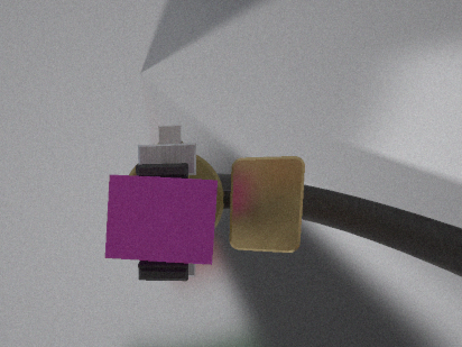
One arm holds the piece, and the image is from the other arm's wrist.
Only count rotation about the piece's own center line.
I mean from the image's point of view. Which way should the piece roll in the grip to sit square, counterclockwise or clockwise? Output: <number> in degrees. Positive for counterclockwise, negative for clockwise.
4
